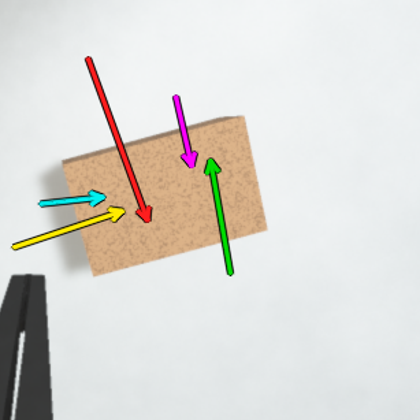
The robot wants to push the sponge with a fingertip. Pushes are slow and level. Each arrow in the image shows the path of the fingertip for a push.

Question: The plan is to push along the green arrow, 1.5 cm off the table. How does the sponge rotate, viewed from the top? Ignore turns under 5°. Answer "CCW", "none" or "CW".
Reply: CCW
